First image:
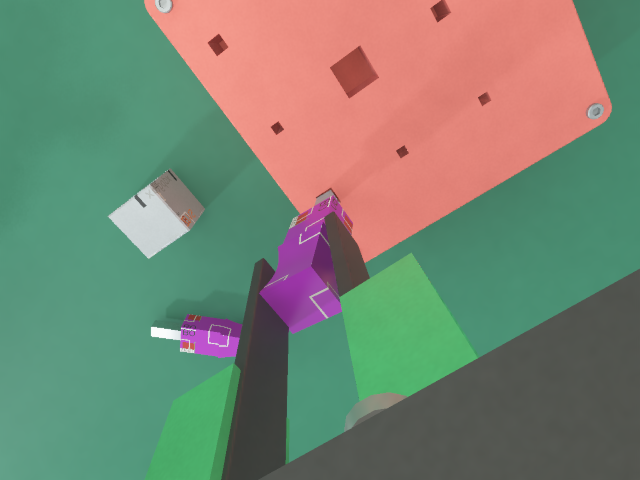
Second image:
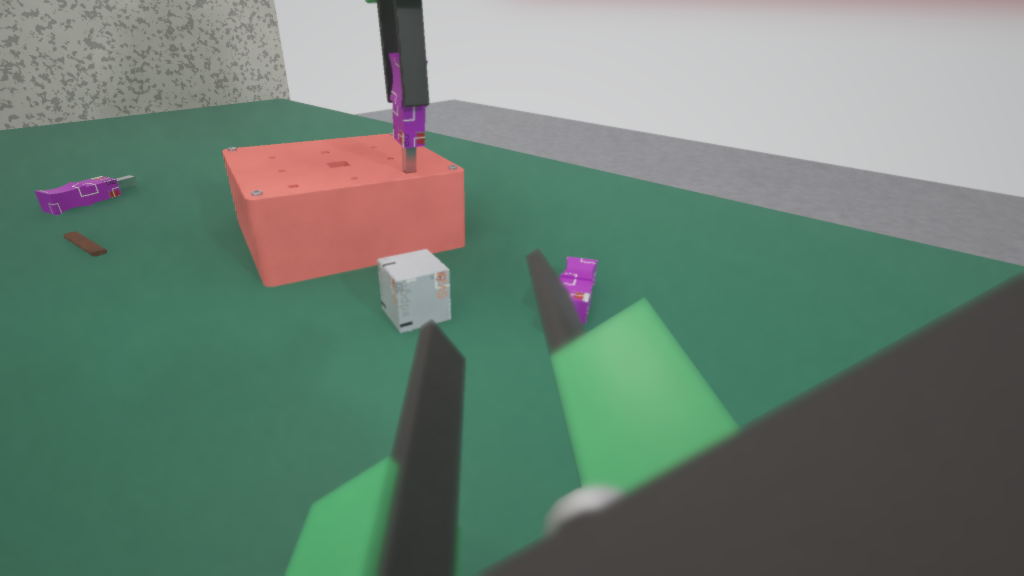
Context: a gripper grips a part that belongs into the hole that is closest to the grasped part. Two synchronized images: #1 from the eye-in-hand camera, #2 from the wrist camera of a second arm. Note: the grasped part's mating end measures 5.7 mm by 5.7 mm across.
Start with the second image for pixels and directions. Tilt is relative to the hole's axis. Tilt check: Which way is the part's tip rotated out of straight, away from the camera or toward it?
The tip is rotated 8.1° away from the camera.
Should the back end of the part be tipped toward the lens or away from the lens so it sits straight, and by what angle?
Away from the lens, 8.1°
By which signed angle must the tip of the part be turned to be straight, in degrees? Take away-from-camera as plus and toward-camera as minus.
-8.1°
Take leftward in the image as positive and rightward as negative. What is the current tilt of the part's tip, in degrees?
3.1°
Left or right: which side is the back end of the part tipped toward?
Right
